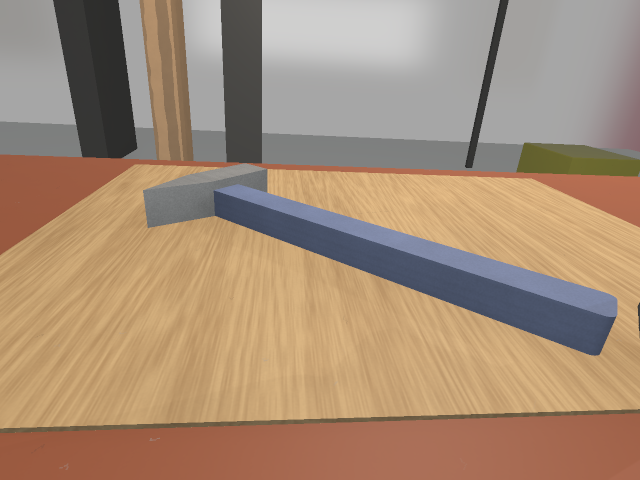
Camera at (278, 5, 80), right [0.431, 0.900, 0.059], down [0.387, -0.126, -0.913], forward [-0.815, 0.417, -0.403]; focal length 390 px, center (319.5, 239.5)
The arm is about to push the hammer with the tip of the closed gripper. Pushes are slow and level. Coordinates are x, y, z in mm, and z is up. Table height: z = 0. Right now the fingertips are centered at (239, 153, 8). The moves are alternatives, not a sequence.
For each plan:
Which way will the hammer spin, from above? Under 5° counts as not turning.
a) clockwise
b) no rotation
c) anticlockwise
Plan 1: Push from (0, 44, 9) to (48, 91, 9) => a
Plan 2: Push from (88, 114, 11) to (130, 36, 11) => a
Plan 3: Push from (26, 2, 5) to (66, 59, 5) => b
